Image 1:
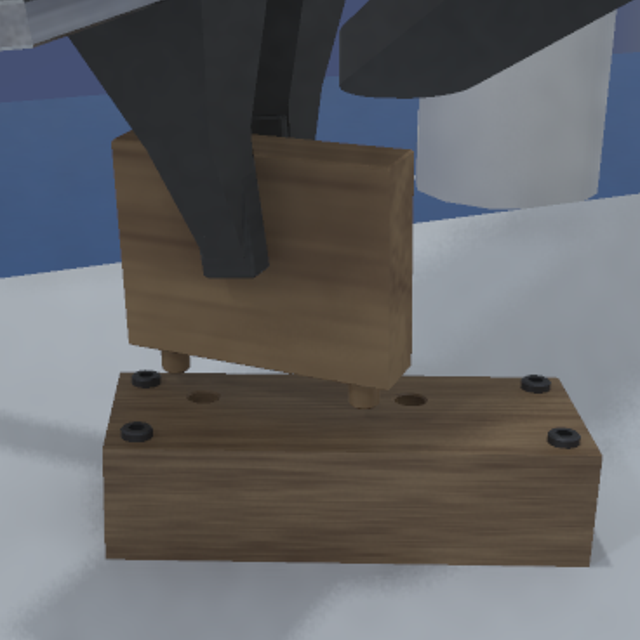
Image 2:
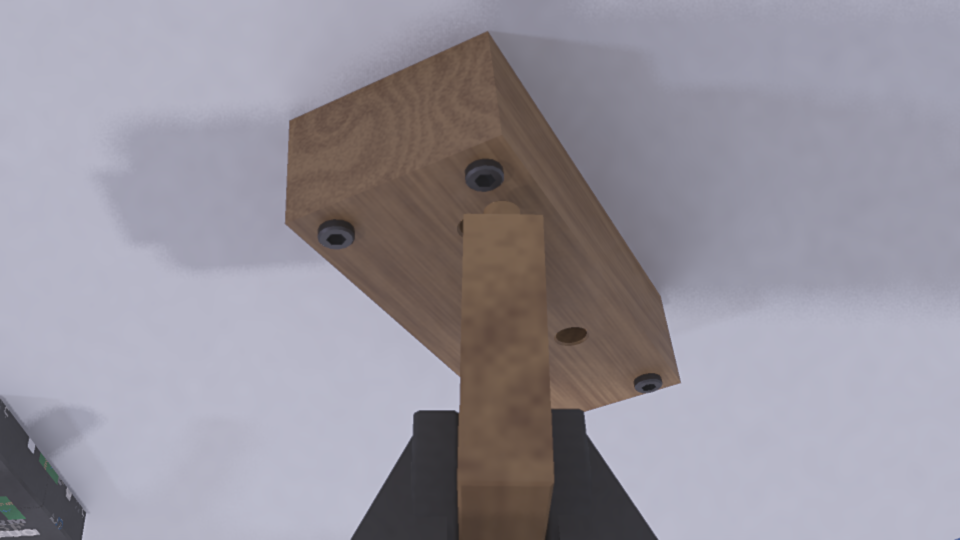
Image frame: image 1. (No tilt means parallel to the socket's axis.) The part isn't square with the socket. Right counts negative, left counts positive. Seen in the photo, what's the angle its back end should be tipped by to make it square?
-3°

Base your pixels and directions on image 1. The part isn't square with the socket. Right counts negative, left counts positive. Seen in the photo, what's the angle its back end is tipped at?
3°

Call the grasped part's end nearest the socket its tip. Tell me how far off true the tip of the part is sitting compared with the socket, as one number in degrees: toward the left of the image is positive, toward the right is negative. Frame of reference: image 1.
-3°

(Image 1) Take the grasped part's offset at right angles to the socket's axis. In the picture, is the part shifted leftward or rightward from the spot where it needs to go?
It's shifted leftward.

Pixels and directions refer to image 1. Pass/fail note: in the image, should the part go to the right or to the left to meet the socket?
To the right

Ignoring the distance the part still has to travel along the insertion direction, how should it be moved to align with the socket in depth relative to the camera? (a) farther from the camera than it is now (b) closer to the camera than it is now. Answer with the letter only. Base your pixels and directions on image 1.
a

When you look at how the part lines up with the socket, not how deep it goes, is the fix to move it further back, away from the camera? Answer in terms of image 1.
Yes

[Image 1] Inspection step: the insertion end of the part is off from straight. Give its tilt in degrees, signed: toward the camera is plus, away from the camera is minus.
-4°

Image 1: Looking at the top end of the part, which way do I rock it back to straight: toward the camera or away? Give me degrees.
Away from the camera, 4°

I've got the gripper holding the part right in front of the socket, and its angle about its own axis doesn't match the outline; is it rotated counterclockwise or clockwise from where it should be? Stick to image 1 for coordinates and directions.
It's rotated 27° clockwise from where it should be.

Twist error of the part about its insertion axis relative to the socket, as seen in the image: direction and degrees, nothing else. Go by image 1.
clockwise 27°

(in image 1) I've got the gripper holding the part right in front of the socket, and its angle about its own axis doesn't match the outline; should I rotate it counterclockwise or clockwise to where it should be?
Rotate it 27° counterclockwise.
